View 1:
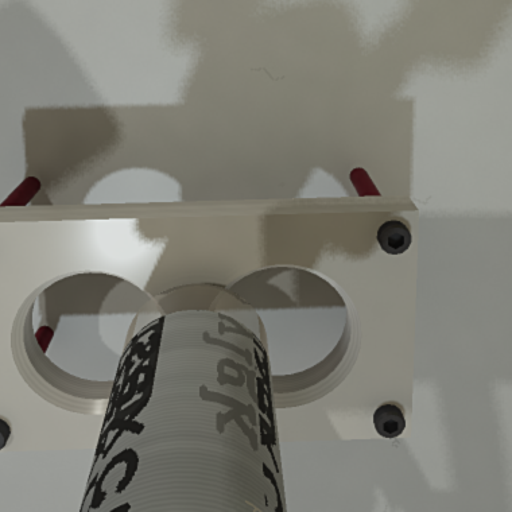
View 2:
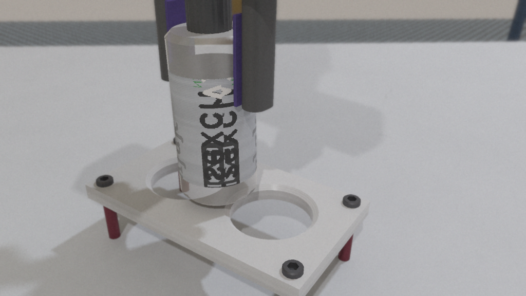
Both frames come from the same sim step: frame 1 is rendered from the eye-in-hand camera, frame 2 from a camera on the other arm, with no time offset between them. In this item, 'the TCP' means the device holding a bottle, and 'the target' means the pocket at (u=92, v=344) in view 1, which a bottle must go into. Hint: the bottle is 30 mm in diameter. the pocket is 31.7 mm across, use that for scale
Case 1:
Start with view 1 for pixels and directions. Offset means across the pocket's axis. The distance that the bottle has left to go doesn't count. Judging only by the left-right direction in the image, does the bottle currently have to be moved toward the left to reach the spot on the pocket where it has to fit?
Yes
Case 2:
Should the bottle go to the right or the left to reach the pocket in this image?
The left
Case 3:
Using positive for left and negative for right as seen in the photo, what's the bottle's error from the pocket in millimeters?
-22.1 mm
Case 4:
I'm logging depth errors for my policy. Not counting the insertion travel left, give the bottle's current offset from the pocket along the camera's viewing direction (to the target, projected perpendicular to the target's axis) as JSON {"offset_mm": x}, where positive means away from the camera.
{"offset_mm": -8.0}
